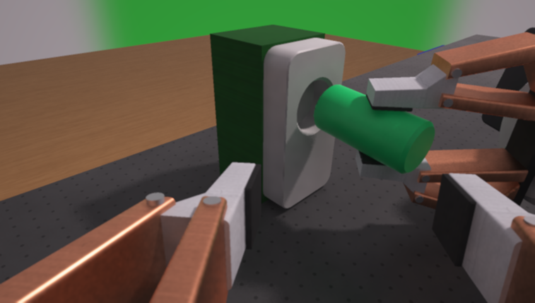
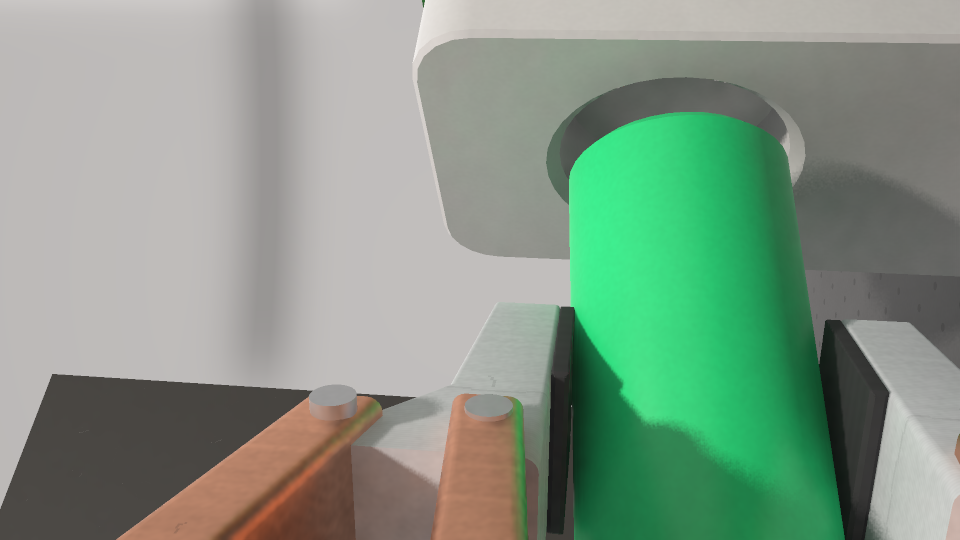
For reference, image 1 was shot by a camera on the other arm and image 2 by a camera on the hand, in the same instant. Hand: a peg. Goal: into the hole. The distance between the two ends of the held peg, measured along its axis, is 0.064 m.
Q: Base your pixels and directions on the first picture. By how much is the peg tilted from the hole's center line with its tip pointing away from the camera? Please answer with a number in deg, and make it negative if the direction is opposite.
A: 3.0
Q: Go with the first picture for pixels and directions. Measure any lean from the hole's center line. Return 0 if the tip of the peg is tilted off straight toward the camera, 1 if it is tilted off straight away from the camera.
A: 1
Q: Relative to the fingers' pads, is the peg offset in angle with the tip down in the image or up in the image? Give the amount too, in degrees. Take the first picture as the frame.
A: 3.7° up
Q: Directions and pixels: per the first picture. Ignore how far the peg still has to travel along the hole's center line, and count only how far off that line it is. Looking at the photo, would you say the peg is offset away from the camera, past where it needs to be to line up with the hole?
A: Yes
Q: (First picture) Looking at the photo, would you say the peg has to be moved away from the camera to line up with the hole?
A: No
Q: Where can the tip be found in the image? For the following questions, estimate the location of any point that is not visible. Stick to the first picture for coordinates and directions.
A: (328, 106)
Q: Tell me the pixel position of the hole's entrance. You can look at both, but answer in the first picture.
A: (316, 107)
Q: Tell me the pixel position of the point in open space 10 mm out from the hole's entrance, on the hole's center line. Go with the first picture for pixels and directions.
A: (329, 111)
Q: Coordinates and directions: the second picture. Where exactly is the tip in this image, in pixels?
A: (675, 167)
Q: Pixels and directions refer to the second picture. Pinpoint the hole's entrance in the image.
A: (671, 166)
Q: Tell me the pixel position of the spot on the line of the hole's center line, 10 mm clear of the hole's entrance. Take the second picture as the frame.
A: (672, 219)
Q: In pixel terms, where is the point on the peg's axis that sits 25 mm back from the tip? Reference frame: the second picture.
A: (688, 326)
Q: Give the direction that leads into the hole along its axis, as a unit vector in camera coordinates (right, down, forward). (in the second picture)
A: [0.10, -0.85, 0.52]
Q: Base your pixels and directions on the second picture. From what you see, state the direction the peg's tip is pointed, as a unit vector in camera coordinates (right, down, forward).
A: [0.03, -0.90, 0.44]
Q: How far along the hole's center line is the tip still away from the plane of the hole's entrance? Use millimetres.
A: 5.1 mm
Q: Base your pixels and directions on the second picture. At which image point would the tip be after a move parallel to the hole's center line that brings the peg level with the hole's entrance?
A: (674, 140)
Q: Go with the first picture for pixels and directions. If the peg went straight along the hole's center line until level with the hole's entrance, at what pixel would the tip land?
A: (322, 104)
